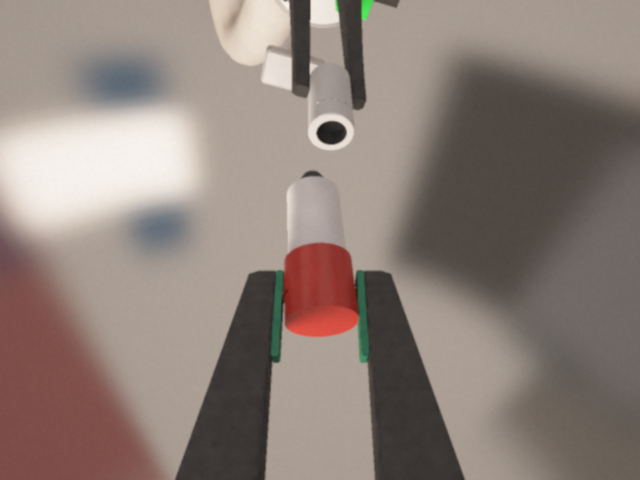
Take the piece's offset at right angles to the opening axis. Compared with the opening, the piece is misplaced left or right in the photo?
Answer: Left
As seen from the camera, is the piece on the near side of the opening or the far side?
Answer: near
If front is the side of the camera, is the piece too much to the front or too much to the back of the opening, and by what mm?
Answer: Too much to the front, 6.8 mm.
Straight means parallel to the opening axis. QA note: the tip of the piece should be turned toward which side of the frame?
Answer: Right
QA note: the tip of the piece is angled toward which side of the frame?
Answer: Left
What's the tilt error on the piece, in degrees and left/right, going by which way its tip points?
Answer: 3° left
